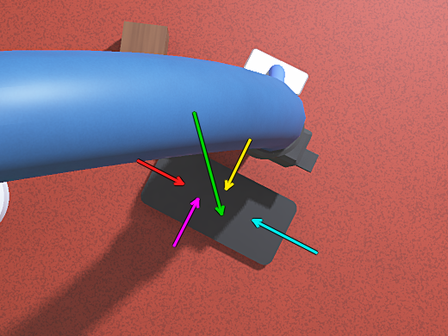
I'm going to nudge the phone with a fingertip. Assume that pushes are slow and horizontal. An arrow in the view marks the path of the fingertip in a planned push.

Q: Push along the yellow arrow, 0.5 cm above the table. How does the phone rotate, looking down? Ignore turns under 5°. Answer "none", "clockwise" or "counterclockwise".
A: none
